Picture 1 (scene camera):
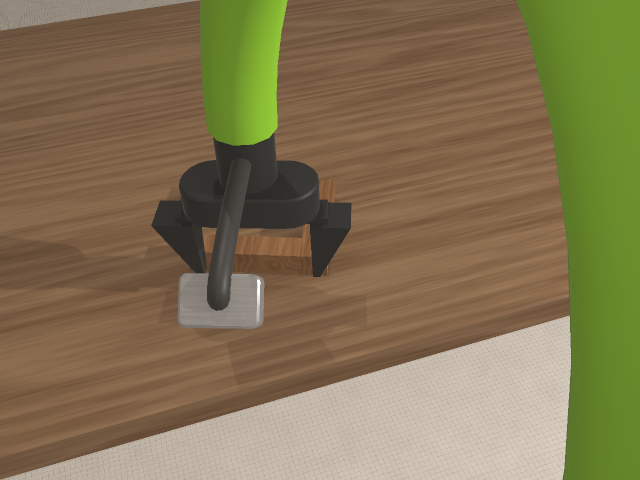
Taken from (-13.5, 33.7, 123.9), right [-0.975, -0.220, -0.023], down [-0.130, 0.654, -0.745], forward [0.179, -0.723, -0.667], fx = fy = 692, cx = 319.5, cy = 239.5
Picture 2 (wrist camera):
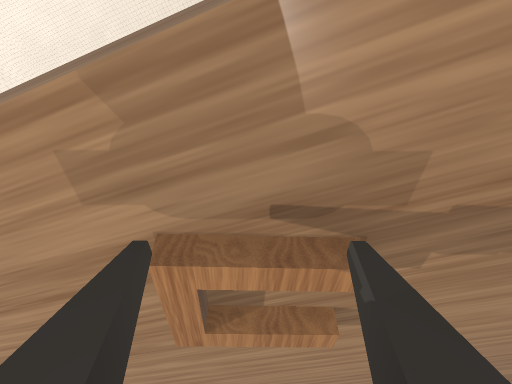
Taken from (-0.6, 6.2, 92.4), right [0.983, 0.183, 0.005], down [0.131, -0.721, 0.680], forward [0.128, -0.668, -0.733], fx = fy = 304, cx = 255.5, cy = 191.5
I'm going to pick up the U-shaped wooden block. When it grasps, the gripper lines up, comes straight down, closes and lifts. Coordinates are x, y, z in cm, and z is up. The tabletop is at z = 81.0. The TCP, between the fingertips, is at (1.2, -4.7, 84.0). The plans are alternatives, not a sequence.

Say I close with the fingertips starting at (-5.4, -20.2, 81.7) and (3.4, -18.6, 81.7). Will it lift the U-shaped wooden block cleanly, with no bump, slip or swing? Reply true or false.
false

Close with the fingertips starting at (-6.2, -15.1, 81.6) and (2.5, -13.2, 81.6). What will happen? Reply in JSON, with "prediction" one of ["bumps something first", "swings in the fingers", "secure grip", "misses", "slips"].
{"prediction": "secure grip"}

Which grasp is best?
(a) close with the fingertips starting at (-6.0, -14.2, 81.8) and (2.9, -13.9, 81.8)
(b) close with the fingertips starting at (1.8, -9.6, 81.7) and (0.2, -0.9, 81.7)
(a)

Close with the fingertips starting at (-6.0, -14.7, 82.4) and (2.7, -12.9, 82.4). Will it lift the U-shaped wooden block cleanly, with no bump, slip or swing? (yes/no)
yes

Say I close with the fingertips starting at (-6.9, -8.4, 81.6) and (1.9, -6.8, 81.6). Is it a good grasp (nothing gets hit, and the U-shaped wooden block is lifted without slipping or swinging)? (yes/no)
no

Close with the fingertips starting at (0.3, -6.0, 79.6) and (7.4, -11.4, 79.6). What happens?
A finger hits the table on the way in.

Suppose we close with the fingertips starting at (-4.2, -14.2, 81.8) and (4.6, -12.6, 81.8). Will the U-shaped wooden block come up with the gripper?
Yes

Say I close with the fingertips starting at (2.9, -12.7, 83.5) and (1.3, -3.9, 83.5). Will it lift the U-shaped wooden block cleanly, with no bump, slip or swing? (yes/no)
no

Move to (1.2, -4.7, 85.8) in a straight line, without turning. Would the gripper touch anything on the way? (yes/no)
no

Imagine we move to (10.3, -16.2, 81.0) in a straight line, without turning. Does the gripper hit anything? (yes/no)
yes

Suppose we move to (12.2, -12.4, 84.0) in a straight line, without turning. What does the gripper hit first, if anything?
Nothing

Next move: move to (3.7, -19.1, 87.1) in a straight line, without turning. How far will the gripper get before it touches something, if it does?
All the way
